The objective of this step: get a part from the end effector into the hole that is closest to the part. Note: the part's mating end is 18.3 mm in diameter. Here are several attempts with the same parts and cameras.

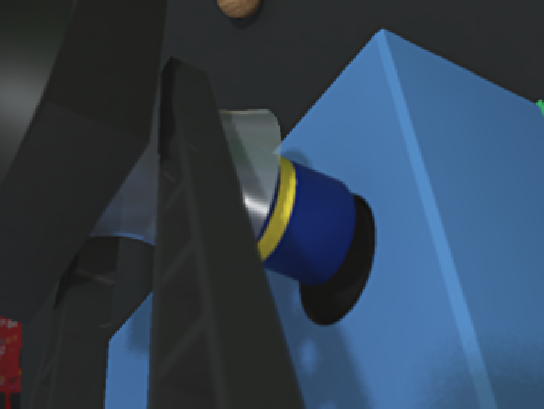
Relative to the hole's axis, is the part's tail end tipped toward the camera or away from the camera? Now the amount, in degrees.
away, 3°
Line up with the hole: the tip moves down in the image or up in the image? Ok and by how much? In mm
down, 3.2 mm
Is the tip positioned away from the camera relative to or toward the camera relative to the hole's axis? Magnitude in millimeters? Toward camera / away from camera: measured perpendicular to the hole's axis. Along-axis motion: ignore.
away, 3.9 mm
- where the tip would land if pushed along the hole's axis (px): [330, 234]
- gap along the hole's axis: 0.6 mm

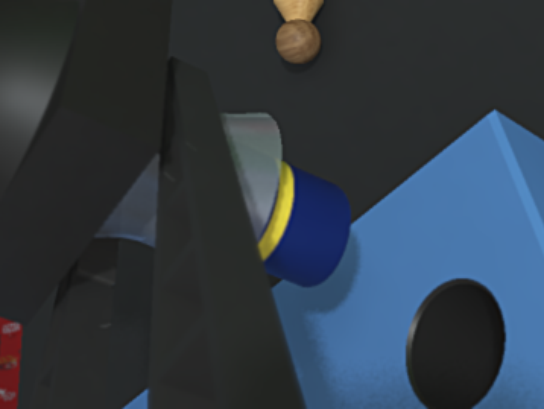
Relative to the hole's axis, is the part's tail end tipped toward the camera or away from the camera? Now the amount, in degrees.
away, 3°
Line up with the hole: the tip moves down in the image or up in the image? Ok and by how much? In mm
down, 5.6 mm
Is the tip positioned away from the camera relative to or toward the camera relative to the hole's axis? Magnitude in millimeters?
away, 11.6 mm
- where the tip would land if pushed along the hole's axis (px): [421, 289]
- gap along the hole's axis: 23.8 mm

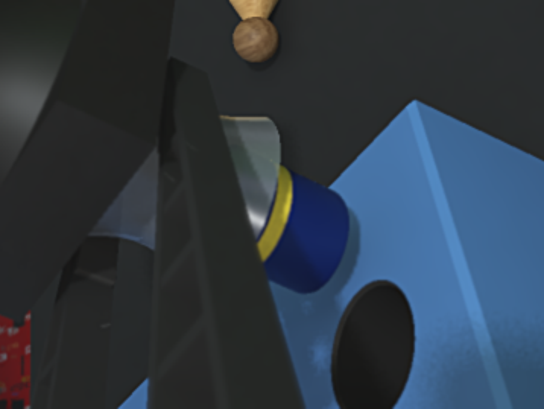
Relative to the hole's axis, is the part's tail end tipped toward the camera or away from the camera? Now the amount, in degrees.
away, 1°
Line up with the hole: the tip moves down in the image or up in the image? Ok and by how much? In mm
down, 12.8 mm
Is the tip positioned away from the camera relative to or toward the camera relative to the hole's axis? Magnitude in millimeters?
away, 9.1 mm
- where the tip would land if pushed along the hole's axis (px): [362, 260]
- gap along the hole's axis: 9.1 mm

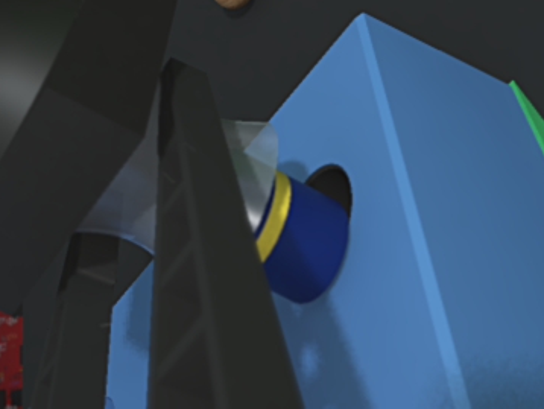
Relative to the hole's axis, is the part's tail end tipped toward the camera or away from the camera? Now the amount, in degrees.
away, 4°
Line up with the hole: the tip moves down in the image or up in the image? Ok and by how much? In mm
up, 4.6 mm
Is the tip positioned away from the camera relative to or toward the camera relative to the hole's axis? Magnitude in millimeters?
toward, 6.2 mm
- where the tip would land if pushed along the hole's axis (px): [323, 254]
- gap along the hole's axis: 1.0 mm

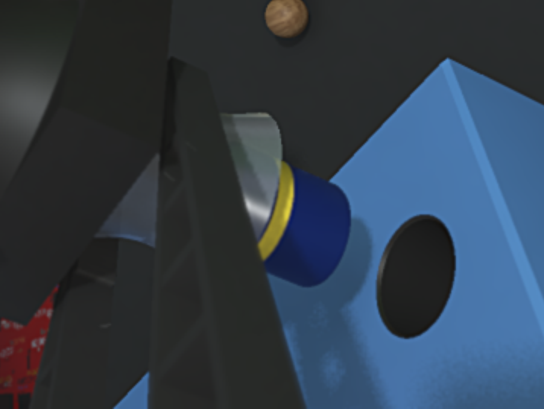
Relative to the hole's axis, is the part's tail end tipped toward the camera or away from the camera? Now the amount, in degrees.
0°
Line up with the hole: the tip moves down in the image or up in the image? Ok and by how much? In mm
0.0 mm
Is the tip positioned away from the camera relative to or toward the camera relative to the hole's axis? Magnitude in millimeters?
0.0 mm
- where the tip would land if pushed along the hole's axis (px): [413, 274]
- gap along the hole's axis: 20.0 mm

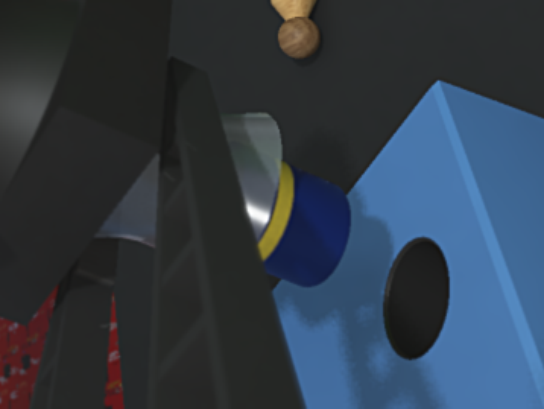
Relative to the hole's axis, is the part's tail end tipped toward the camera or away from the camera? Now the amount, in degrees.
toward, 5°
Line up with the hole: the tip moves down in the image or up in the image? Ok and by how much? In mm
down, 5.1 mm
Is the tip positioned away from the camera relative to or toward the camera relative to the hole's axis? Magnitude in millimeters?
toward, 8.1 mm
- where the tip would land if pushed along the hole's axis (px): [444, 275]
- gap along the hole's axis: 24.9 mm
